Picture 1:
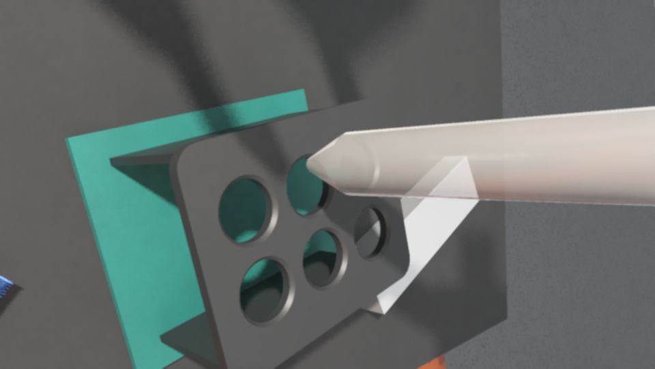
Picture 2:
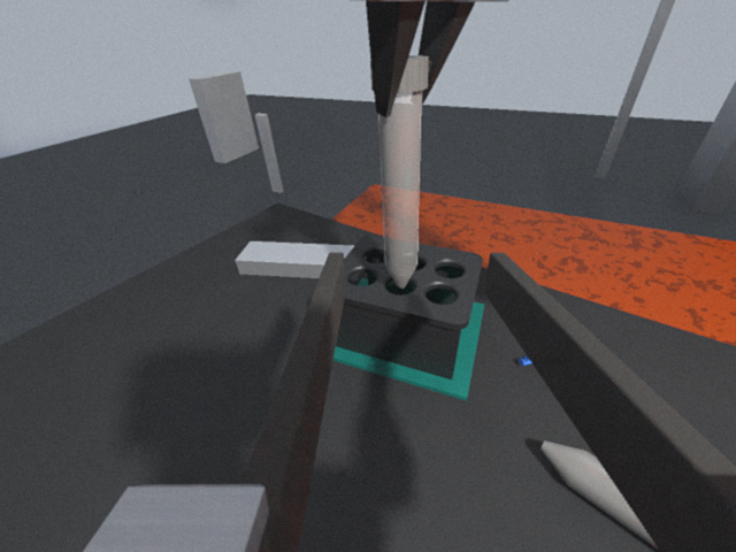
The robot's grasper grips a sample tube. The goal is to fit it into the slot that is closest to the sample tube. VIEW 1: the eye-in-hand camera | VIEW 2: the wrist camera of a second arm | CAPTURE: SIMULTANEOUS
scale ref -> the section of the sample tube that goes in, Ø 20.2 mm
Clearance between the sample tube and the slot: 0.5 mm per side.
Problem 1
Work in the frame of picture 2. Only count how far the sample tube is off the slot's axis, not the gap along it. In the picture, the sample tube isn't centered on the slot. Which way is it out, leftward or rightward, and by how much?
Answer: Rightward, 0.7 mm

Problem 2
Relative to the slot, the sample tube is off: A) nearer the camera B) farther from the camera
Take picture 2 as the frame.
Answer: A

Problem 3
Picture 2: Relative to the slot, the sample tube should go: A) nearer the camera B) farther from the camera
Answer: B
